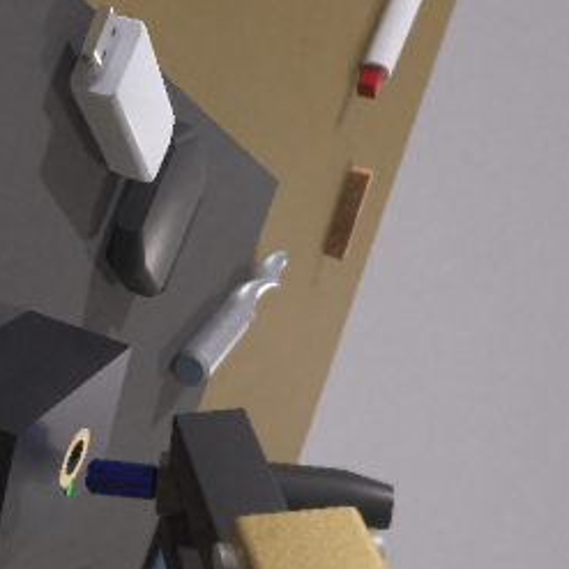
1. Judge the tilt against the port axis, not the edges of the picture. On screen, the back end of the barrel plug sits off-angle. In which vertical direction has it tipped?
Up
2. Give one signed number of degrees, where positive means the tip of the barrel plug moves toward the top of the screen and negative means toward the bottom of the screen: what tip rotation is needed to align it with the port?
16.0
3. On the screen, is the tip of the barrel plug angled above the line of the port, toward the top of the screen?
No
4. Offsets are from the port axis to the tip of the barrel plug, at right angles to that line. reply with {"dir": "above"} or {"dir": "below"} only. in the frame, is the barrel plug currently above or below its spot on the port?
{"dir": "below"}
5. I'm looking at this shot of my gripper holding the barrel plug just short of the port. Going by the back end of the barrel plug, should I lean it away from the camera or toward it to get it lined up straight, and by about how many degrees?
Toward the camera, 6.3°
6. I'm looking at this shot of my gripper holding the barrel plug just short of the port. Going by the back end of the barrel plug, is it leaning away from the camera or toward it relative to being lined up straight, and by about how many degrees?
Away from the camera, 6.3°
